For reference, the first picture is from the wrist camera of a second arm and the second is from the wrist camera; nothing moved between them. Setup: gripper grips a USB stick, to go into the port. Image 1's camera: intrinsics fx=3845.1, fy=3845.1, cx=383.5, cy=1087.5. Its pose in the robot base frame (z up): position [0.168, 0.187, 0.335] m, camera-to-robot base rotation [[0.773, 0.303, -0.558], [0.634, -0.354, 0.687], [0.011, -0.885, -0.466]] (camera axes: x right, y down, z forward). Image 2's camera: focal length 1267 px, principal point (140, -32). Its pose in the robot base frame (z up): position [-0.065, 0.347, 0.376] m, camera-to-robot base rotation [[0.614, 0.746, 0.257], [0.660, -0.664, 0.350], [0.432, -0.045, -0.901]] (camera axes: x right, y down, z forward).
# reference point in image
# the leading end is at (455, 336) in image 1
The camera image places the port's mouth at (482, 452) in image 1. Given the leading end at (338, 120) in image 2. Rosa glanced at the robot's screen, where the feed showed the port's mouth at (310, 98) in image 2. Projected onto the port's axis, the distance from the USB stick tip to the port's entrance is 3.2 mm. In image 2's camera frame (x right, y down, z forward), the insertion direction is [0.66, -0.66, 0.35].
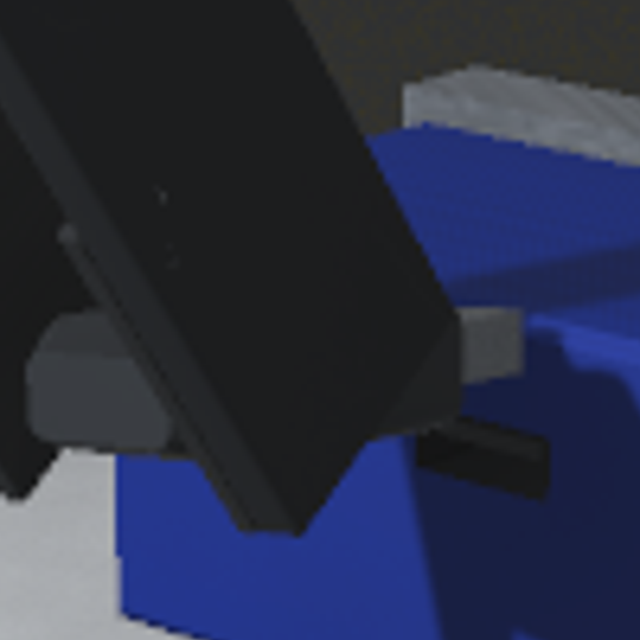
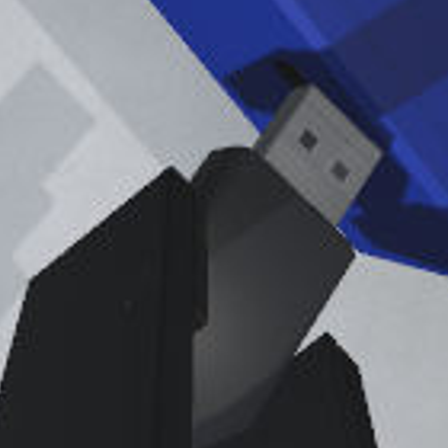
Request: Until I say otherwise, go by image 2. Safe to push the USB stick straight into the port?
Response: Not yet. Tilt the USB stick's back end 6° left and 5° away from the camera, pivoting on its leading end. Turn it 7° clockwise, as seen from its back end. Move the USB stick 4.1 mm left and 8.6 mm away from the camera. Then guide it straight in.

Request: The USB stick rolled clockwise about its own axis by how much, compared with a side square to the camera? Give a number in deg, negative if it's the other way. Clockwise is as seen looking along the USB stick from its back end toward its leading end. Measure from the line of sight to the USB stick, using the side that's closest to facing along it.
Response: 23
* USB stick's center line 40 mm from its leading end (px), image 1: (101, 399)
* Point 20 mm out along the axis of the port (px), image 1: (307, 520)
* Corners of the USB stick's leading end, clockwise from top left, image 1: (388, 300), (524, 309), (524, 373), (389, 362)
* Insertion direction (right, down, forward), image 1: [0.63, -0.35, 0.69]
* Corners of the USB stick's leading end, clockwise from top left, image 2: (292, 88), (313, 82), (384, 153), (362, 156)
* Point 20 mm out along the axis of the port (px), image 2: (206, 217)
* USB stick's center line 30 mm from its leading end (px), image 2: (196, 332)
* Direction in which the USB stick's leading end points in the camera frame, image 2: [0.57, -0.69, 0.45]
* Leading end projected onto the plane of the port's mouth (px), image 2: (354, 101)
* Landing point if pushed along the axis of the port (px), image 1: (482, 327)

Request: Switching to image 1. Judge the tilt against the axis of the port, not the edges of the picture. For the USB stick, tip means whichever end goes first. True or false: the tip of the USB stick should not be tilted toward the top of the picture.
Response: False

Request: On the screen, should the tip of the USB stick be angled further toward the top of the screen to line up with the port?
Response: Yes
